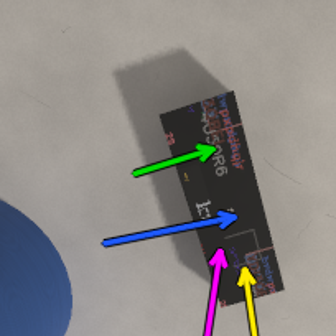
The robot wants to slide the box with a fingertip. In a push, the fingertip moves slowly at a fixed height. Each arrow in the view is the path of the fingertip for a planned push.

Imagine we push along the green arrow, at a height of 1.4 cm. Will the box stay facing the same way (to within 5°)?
No.
